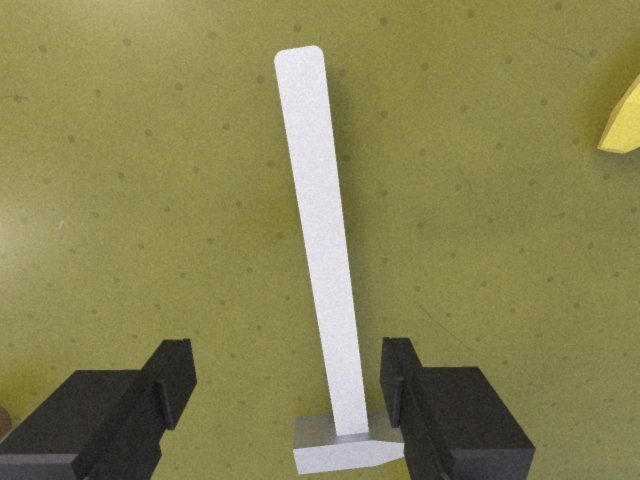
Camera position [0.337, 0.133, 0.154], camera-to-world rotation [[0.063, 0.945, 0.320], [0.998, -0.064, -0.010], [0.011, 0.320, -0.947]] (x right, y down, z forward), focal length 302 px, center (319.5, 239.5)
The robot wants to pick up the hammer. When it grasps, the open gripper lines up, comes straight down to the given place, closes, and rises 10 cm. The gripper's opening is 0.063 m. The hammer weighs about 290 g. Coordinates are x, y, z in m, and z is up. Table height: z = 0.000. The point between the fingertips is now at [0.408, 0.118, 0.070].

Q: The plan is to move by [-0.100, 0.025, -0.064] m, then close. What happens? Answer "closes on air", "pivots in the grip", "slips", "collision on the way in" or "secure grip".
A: pivots in the grip
